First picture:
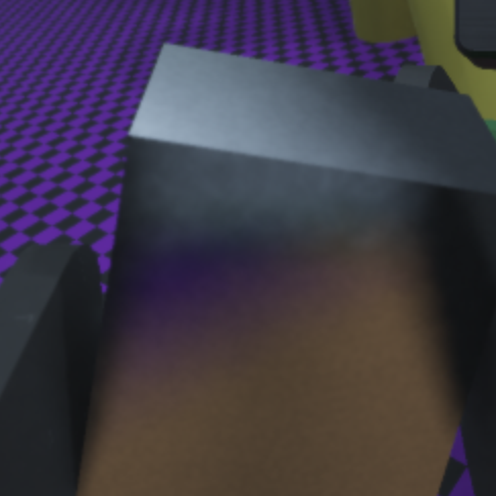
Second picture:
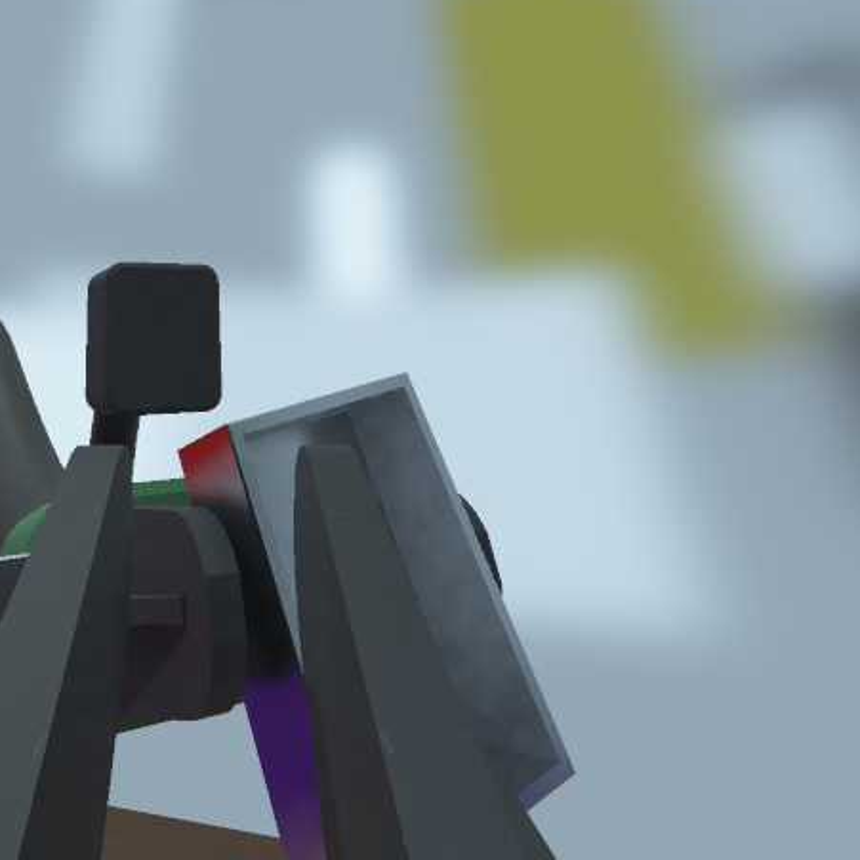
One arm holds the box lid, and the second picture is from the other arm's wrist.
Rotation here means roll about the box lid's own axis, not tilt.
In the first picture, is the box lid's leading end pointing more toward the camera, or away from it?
Away

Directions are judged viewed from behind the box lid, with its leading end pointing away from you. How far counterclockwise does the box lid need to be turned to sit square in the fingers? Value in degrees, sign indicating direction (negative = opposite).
10.5

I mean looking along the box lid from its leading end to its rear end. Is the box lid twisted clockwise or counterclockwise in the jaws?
Counterclockwise
